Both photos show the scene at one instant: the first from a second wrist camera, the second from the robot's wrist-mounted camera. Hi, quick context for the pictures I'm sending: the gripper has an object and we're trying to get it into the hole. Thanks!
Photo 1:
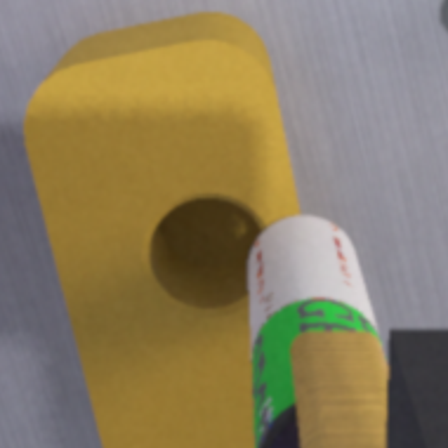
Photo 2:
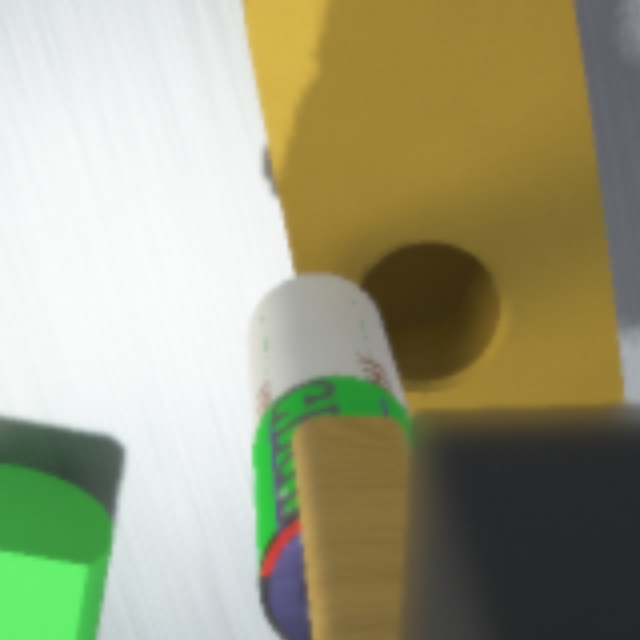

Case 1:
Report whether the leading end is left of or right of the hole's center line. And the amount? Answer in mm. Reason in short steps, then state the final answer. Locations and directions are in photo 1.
Leading end at (302, 266), hole at (207, 256)
Gap along the axis ≈ 6.1 mm
Pushed straight in, it lands at (300, 253)
Its miss has a component of 92.5 px right
Scale that way ≈ 5.72 px/mm
Offset = 92.5 / 5.72 = 16.2 mm
So: 16.2 mm right
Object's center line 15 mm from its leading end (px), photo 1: (308, 301)
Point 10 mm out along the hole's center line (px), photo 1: (206, 277)
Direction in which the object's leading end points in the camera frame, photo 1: [0.02, -0.25, 0.97]
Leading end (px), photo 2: (314, 336)
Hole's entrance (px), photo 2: (428, 316)
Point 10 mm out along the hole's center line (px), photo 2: (438, 342)
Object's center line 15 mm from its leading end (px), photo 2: (322, 380)
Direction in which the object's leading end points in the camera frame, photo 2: [0.01, -0.24, 0.97]
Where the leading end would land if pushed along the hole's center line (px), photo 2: (311, 320)
